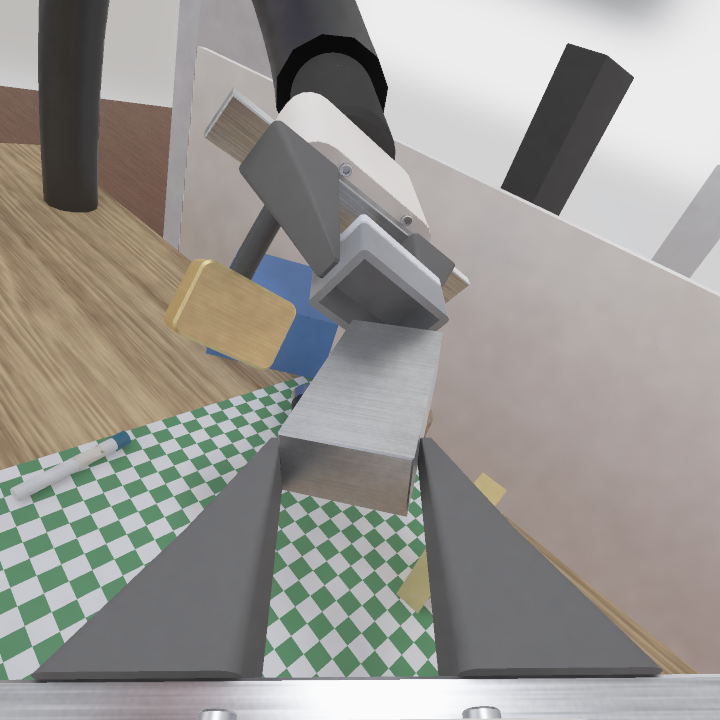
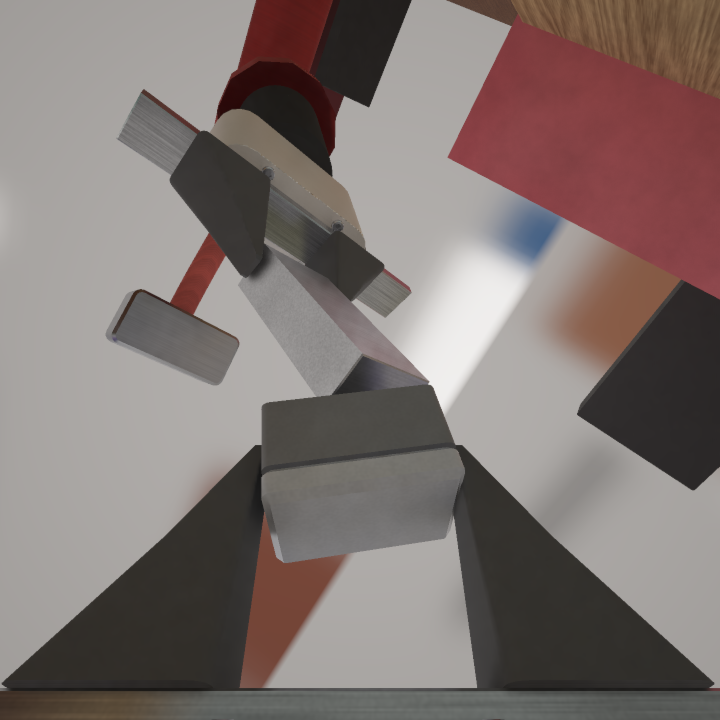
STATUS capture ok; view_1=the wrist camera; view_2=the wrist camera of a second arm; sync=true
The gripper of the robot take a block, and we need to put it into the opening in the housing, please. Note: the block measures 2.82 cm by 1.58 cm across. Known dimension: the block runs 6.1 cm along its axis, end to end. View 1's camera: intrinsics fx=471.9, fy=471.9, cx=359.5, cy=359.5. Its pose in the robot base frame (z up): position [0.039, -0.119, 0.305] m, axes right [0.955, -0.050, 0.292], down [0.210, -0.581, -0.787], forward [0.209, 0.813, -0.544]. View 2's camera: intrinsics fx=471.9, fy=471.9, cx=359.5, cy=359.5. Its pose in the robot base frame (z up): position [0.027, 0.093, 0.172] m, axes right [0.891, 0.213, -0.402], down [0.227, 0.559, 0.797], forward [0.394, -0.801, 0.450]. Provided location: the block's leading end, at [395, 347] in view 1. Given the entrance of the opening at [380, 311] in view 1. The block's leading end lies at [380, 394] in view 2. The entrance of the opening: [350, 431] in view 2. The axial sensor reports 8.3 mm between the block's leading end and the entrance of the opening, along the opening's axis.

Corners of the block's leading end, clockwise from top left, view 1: [353, 319], [442, 331], [436, 376], [351, 362]
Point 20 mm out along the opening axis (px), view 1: [383, 353]
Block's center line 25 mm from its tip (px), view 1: [379, 387]
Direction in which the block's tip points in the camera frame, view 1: [0.24, -0.45, 0.86]
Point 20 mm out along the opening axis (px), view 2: [339, 374]
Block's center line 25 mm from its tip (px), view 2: [334, 339]
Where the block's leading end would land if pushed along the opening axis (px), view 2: [387, 419]
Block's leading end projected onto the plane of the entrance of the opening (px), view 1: [393, 331]

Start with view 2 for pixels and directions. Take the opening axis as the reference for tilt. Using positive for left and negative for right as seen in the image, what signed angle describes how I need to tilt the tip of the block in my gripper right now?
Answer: 20.7°

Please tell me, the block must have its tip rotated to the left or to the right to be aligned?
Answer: To the left.

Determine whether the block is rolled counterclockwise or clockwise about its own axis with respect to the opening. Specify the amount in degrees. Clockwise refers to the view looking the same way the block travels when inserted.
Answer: 42.2° counterclockwise

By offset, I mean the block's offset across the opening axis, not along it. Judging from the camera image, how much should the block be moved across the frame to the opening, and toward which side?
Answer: 9.3 mm toward the left

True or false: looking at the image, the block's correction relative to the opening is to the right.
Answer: False

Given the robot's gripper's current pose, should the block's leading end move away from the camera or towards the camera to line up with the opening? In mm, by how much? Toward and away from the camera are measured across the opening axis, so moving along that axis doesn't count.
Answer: 1.4 mm away

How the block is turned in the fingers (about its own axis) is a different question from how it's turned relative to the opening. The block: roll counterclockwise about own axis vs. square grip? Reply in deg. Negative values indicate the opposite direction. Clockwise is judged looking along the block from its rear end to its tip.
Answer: -1.9

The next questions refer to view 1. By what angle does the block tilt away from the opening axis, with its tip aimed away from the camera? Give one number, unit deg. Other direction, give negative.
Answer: 16.5
